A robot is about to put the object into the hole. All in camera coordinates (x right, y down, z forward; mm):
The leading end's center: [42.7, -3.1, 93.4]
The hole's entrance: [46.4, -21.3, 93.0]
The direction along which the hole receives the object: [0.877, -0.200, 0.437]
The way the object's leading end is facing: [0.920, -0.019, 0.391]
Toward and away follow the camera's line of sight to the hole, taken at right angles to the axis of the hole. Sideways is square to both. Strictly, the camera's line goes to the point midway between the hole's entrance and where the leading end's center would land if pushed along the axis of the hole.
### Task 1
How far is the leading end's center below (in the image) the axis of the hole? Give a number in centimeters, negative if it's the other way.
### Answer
1.70

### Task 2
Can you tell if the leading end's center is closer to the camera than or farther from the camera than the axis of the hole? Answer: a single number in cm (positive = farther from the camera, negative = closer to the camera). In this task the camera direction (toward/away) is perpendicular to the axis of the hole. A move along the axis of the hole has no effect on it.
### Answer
0.32

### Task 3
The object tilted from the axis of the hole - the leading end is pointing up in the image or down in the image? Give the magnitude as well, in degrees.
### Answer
11° down

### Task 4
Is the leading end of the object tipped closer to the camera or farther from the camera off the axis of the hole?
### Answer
Closer
